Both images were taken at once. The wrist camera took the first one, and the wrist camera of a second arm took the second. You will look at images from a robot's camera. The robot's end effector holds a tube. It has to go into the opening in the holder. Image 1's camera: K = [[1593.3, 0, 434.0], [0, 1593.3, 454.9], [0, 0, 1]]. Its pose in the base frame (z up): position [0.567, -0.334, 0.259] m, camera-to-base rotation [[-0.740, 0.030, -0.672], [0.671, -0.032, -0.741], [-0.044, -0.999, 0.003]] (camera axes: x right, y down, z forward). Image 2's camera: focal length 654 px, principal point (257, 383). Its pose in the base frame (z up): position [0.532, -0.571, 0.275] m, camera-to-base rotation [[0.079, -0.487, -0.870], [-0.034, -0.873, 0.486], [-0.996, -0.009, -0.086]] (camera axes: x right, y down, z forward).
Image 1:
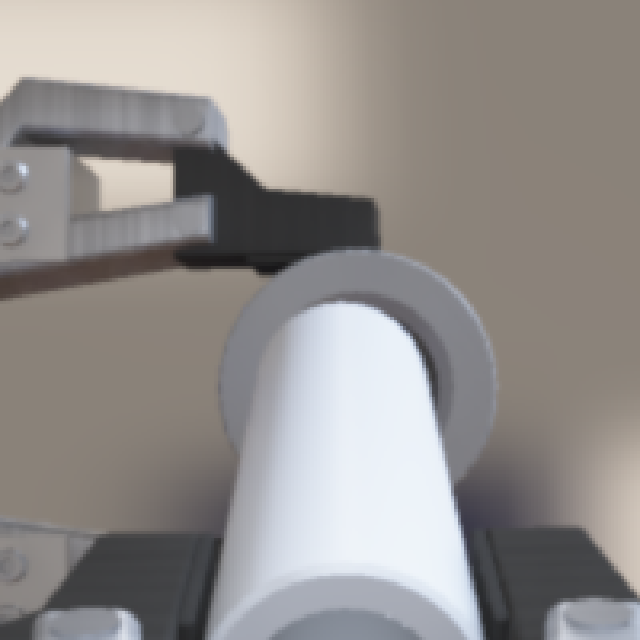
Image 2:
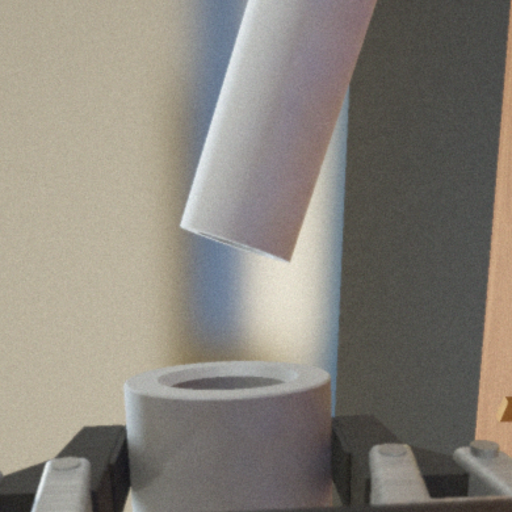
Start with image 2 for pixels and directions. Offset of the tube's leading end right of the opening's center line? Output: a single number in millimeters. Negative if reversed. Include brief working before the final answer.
Tip at (235, 245), opening at (228, 376)
Gap along the axis ≈ 24.7 mm
Pushed straight in, it lands at (240, 377)
Its miss has a component of 12.1 px right
Scale that way ≈ 5.23 px/mm
Offset = 12.1 / 5.23 = 2.3 mm
Answer: +2.3
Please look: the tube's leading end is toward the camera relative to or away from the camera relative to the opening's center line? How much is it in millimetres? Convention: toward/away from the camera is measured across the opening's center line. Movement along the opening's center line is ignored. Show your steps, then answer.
Tip at (235, 245), opening at (228, 376)
Gap along the axis ≈ 24.7 mm
Pushed straight in, it lands at (240, 377)
Its miss has a component of 1.8 px toward the camera
Scale that way ≈ 0.9 px/mm
Offset = 1.8 / 0.9 = 2.0 mm
Answer: Toward, 2.0 mm
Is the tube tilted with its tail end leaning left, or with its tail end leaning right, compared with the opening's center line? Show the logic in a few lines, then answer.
Tip at (235, 245)
30 mm back along its center line: (287, 80)
If it were straight, that would be at (229, 69)
The difference has a component of 58.1 px right
At about 5.69 px/mm, that's 58.1 / 5.69 = 10.2 mm
Its tail end leans asin(10.2 / 30) = 20° that way, so its tip points left
Answer: Right
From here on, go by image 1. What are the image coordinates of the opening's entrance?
(358, 387)
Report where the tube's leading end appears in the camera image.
(341, 385)
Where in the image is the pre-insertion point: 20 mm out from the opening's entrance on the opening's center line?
(357, 371)
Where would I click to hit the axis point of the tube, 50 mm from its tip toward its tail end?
(342, 512)
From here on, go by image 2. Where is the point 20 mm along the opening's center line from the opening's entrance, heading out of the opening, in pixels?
(224, 271)
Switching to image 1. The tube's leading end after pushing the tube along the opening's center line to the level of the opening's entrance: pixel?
(344, 403)
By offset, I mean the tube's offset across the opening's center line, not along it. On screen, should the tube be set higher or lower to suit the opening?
higher
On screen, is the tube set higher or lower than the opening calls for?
lower
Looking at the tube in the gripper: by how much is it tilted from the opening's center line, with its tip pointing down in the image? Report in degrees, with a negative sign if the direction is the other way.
-20
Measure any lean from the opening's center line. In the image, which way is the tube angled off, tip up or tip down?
Tip up
